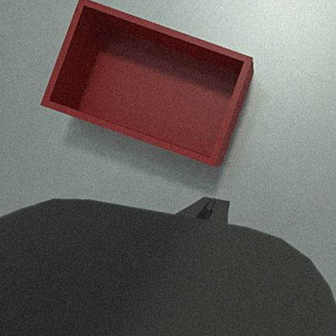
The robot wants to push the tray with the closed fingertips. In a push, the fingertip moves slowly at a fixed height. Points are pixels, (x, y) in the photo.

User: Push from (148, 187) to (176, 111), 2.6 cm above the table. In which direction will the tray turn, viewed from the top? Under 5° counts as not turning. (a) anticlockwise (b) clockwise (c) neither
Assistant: a

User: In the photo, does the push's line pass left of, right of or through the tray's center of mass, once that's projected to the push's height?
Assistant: Right of it

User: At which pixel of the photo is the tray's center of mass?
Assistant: (157, 89)
